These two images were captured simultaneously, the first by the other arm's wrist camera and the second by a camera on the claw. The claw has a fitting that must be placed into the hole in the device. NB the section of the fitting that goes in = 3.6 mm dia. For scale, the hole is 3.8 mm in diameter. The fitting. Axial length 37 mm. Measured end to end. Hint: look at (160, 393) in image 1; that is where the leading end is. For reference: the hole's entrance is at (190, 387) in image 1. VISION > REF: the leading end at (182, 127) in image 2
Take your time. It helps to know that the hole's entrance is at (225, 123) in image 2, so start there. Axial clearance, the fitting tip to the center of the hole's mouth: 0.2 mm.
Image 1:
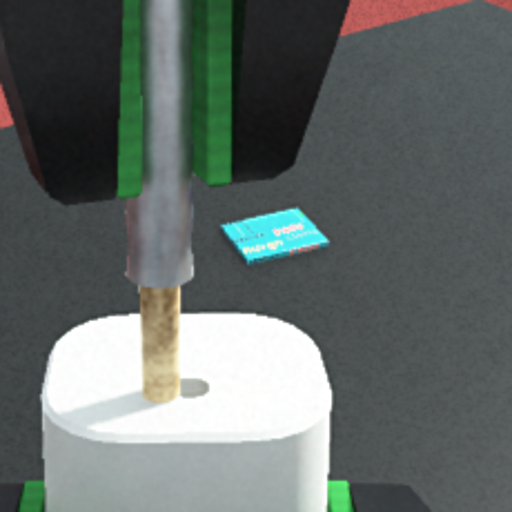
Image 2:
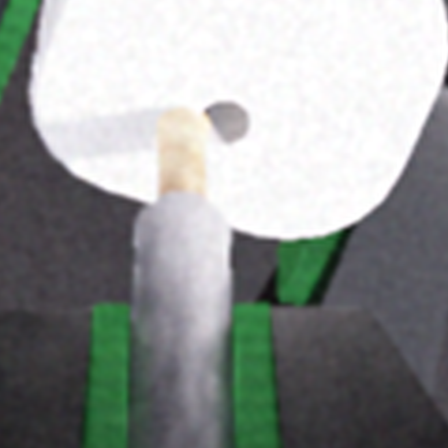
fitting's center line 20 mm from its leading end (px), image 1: (159, 183)
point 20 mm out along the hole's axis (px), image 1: (189, 180)
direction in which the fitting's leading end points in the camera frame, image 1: [0.00, 0.97, 0.25]
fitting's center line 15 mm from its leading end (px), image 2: (181, 266)
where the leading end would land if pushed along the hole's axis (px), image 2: (182, 125)
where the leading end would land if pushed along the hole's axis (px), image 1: (160, 394)

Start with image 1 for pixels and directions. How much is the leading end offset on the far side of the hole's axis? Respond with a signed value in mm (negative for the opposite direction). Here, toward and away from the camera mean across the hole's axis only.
-1.2

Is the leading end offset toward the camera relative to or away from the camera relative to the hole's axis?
toward

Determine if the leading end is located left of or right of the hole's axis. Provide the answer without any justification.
left

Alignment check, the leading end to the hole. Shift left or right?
right
